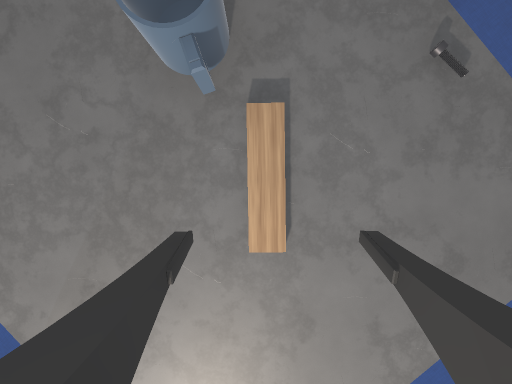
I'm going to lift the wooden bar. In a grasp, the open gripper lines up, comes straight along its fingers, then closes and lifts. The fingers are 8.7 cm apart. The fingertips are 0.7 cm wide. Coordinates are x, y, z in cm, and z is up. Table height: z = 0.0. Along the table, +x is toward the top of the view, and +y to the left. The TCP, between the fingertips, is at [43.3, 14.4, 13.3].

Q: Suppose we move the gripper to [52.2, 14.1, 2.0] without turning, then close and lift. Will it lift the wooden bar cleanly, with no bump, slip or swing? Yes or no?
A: No

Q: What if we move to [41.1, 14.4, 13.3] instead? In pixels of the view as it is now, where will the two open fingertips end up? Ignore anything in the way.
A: [193, 277] and [358, 277]

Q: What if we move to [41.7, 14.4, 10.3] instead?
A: [204, 251] and [340, 251]
